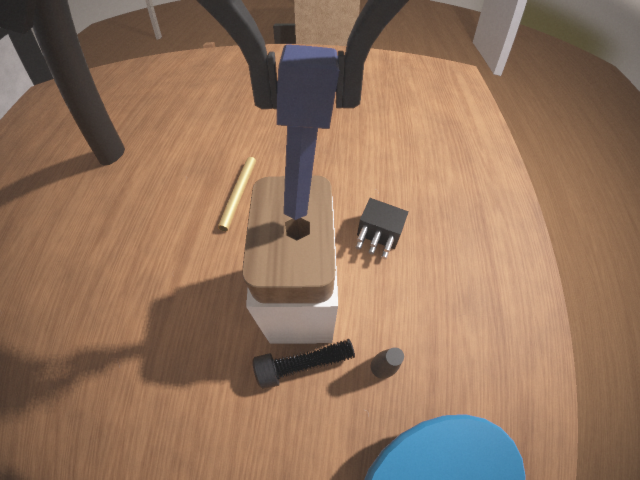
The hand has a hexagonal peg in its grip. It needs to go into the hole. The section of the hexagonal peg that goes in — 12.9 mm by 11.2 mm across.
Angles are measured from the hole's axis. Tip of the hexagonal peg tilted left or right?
Left

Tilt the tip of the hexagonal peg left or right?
Right

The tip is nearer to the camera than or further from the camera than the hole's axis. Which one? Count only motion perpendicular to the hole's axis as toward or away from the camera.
further

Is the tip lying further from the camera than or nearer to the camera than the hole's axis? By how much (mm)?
2.5 mm further

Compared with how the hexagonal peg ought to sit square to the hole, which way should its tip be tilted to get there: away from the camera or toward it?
Away from the camera

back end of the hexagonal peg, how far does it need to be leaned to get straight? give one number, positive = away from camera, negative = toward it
-3°
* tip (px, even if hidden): (295, 210)
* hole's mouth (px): (297, 228)
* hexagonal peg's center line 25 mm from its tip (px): (298, 172)
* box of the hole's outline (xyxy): [284, 216, 309, 240]
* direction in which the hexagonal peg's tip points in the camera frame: [-0.11, 0.57, 0.81]
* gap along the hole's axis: 11.8 mm
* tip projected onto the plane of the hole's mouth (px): (296, 224)
